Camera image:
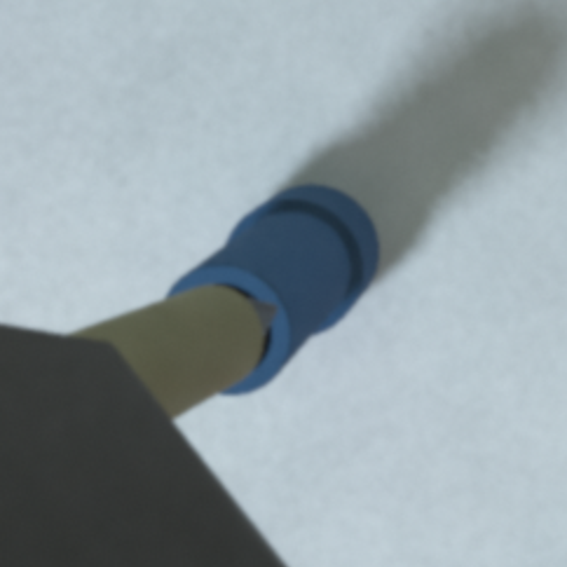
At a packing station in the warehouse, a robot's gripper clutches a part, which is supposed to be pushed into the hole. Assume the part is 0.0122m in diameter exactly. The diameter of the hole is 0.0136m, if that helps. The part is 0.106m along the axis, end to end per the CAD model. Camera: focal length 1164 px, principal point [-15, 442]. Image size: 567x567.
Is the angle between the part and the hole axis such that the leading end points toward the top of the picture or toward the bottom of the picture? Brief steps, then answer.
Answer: Leading end at [273, 308]
30 mm back along its center line: [187, 348]
If it were straight, that would be at [199, 380]
The difference has a component of 28.6 px toward the top of the picture
At about 8.49 px/mm, that's 28.6 / 8.49 = 3.4 mm
Its rear end leans asin(3.4 / 30) = 7° that way, so its leading end points toward the bottom of the picture
Answer: Down
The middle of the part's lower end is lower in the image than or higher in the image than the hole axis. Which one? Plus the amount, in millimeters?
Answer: 4.8 mm higher
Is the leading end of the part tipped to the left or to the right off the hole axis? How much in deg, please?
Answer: 3° right
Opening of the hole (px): [223, 331]
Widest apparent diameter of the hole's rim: 99 px
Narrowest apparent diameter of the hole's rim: 91 px
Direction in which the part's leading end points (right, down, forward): [0.52, -0.24, 0.82]
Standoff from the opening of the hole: 1.5 mm
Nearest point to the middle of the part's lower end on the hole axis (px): [219, 334]
